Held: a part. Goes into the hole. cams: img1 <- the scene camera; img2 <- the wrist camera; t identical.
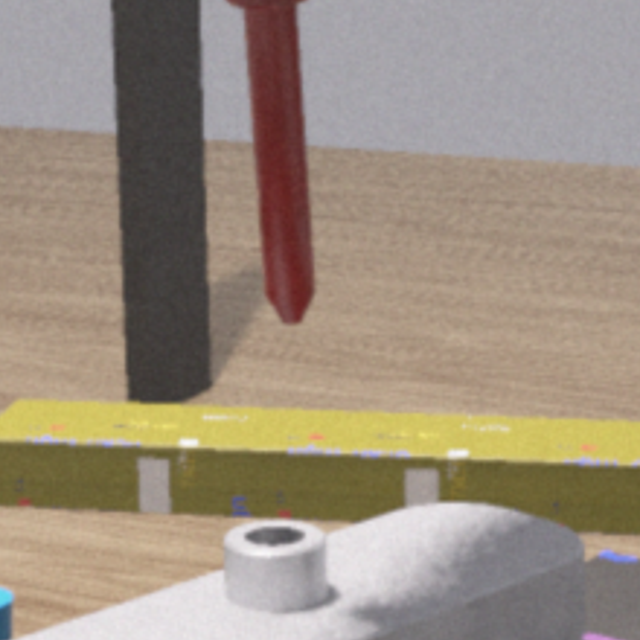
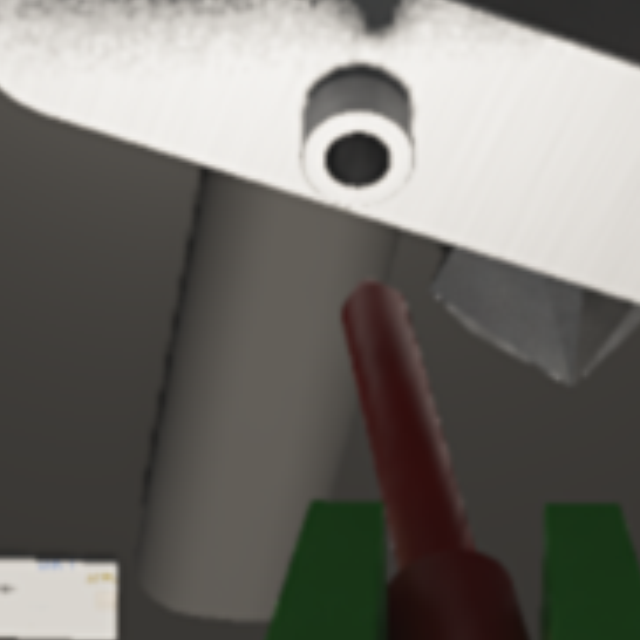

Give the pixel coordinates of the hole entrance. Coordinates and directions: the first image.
(275, 536)
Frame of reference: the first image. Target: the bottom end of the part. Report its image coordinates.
(292, 321)
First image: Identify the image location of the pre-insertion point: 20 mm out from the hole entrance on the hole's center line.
(271, 380)
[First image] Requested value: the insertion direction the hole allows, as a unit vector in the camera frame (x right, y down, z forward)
[0.03, 0.96, 0.27]
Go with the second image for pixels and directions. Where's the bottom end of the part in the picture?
(367, 288)
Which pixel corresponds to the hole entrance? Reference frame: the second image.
(357, 160)
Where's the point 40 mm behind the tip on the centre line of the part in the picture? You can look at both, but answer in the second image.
(448, 603)
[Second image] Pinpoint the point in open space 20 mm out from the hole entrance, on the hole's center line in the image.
(361, 267)
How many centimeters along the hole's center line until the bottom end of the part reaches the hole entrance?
2.8 cm
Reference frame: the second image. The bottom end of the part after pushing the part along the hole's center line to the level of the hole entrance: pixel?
(361, 136)
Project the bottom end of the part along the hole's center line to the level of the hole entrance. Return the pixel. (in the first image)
(296, 539)
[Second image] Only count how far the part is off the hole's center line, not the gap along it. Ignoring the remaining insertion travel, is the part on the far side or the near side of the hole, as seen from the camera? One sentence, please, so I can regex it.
It is on the near side.
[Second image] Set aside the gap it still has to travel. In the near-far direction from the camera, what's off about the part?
It's too near the camera.
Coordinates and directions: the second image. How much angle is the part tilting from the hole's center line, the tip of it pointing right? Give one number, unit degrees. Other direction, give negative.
-7
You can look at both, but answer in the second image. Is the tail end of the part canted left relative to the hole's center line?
No
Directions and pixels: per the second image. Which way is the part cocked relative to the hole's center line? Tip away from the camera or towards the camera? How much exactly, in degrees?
0 deg
